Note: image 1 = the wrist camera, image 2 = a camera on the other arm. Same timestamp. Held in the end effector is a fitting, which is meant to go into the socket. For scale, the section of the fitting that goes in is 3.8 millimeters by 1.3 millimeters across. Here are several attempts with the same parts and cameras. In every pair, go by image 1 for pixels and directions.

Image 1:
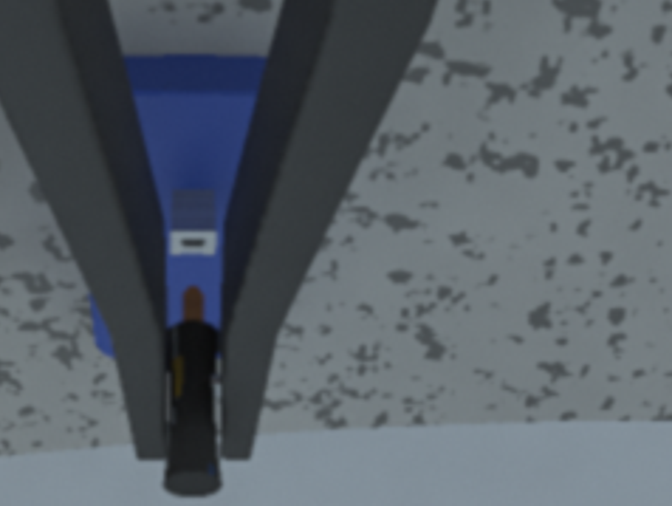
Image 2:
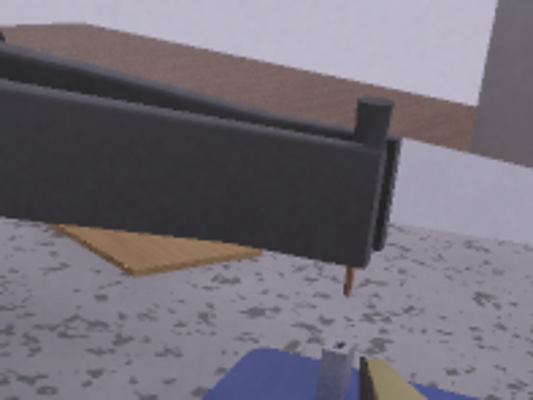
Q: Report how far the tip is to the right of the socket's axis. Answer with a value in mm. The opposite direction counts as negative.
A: 0.0
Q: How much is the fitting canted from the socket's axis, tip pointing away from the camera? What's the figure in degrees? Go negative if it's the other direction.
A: 0.0
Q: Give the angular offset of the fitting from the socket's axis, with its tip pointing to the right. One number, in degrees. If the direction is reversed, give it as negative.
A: 0.0
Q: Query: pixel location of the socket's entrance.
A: (193,242)

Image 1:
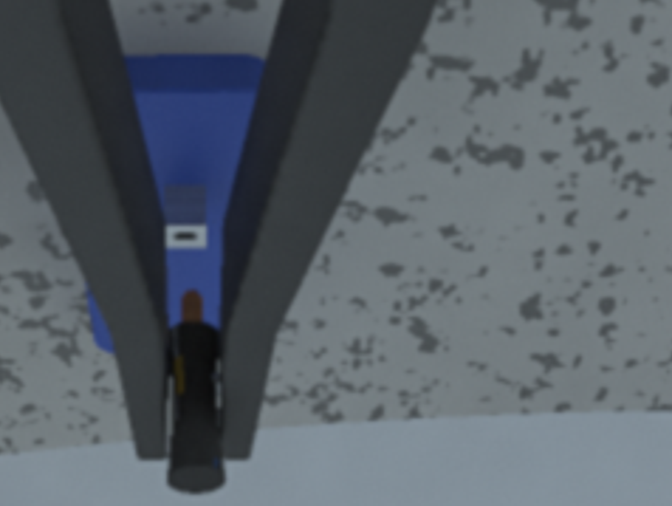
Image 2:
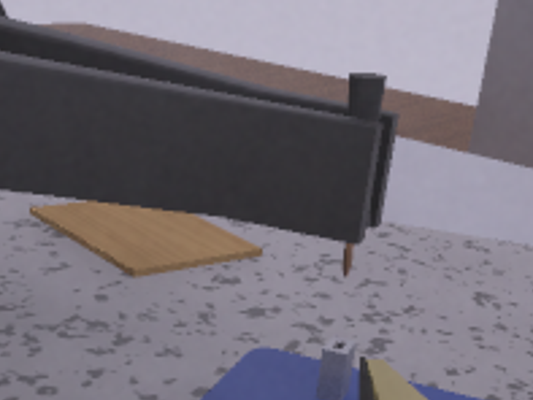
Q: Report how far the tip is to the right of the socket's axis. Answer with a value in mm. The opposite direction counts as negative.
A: 1.2
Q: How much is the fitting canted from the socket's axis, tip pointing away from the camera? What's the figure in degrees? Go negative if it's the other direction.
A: 2.3
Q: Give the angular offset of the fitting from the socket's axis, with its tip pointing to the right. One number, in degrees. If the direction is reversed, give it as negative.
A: -0.8
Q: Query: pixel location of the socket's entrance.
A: (185,236)

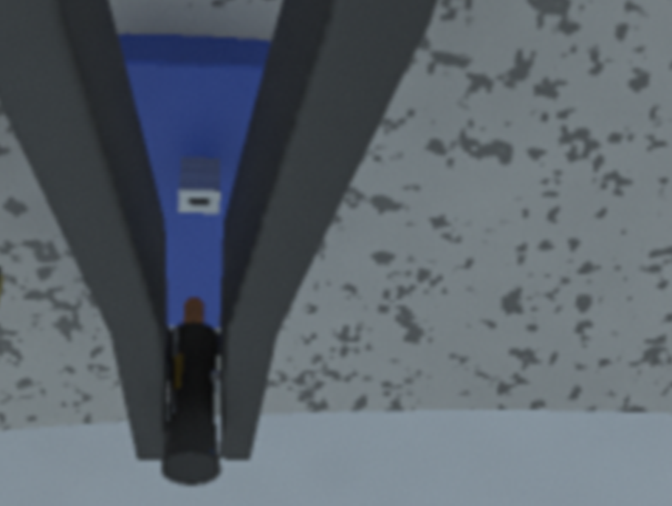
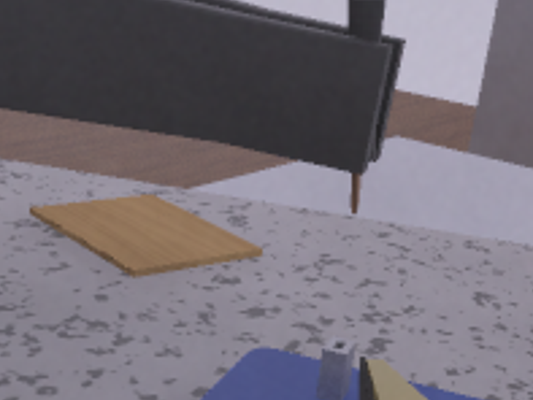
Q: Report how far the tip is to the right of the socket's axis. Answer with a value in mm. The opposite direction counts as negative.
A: -0.7
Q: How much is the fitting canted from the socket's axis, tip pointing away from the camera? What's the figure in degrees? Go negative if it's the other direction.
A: 5.0
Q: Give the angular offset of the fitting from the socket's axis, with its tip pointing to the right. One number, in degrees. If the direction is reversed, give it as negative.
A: 0.4
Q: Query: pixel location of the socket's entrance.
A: (199,201)
